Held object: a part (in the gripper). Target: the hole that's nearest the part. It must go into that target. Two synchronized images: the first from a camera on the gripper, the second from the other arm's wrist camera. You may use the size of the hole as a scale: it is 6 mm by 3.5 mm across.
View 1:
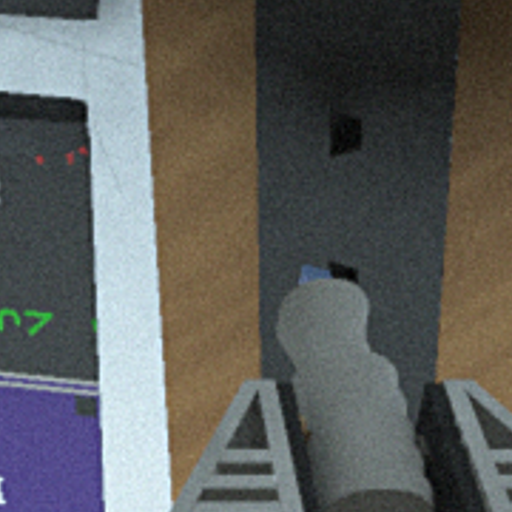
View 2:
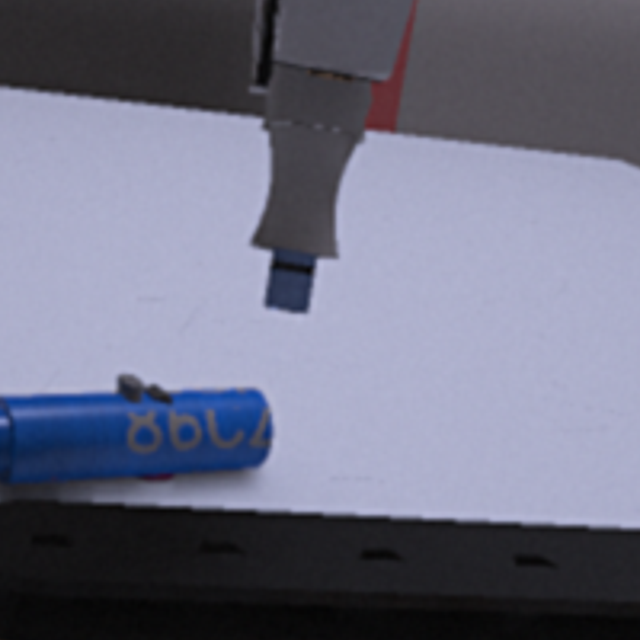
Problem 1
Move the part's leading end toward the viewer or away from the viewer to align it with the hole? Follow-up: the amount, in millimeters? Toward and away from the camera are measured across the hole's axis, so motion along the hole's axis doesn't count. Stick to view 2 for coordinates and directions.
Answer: 0 mm

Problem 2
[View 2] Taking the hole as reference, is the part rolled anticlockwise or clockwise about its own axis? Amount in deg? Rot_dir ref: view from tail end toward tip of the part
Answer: clockwise, 6 deg

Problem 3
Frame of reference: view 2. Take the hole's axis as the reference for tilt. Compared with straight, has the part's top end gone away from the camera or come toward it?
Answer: Away
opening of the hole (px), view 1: (346, 134)
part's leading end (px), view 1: (313, 283)
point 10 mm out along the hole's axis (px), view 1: (337, 171)
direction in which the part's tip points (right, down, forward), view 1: [0.00, -0.64, 0.77]
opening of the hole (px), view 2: (219, 546)
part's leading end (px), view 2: (283, 311)
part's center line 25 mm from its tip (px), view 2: (321, 83)
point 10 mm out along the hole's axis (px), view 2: (229, 469)
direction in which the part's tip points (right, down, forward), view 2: [-0.16, 0.98, 0.13]
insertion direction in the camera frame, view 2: [-0.11, 0.92, 0.38]
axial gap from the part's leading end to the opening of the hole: 30 mm
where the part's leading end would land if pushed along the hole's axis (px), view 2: (249, 549)
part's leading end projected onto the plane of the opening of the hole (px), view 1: (342, 162)
